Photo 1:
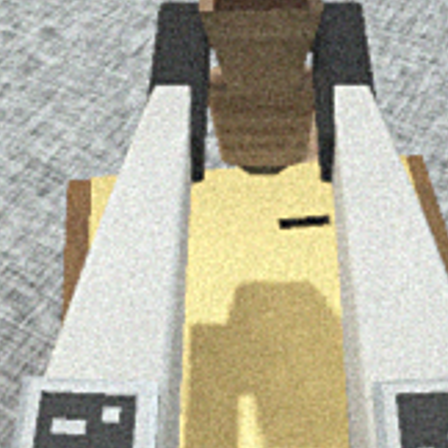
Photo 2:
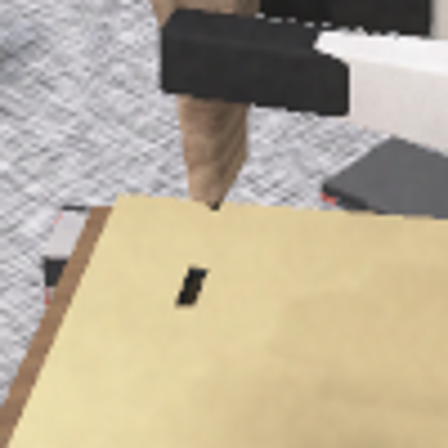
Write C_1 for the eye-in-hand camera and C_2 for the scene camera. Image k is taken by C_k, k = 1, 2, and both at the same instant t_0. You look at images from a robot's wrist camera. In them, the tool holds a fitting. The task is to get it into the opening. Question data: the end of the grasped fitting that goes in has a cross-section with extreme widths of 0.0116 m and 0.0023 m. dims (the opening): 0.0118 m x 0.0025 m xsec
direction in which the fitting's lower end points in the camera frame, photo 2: [0.02, 0.89, 0.46]
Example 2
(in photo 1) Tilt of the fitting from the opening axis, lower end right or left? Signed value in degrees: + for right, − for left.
1.0
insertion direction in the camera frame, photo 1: [0.00, 0.83, 0.56]
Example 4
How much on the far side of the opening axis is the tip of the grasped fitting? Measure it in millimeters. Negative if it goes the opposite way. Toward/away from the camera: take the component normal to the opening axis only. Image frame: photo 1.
-9.9
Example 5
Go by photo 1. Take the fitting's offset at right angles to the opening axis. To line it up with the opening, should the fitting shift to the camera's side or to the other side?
the other side
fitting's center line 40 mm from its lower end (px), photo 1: (261, 28)
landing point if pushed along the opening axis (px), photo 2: (223, 325)
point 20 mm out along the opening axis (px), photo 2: (188, 195)
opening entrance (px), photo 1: (304, 222)
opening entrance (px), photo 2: (191, 286)
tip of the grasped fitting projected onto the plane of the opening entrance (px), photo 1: (262, 251)
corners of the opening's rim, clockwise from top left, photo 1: (280, 220), (327, 216), (329, 223), (281, 227)
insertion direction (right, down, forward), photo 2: [0.01, 0.89, 0.45]
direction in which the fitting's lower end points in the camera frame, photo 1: [0.02, 0.83, 0.56]
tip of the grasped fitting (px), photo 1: (263, 173)
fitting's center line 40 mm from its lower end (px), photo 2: (211, 3)
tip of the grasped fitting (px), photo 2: (219, 201)
